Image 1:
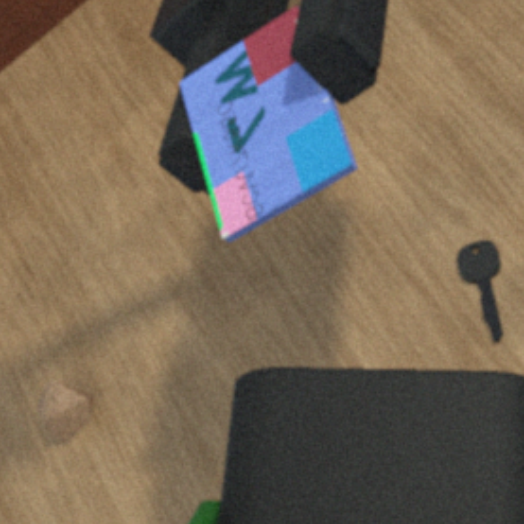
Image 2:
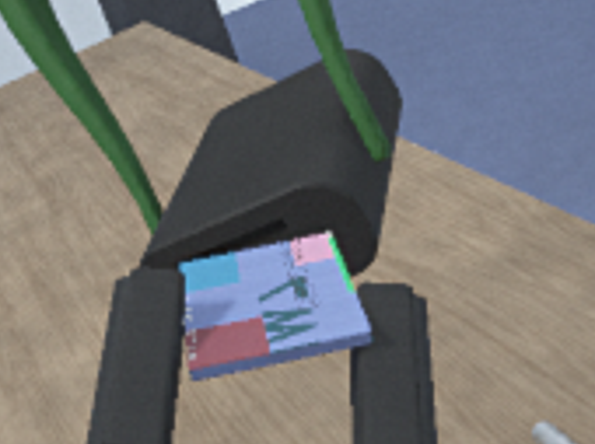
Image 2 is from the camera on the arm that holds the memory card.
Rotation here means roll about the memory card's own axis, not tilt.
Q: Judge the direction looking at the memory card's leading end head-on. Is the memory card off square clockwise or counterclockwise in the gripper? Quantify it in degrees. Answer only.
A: Clockwise, 14 deg
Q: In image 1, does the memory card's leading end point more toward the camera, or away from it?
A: Toward
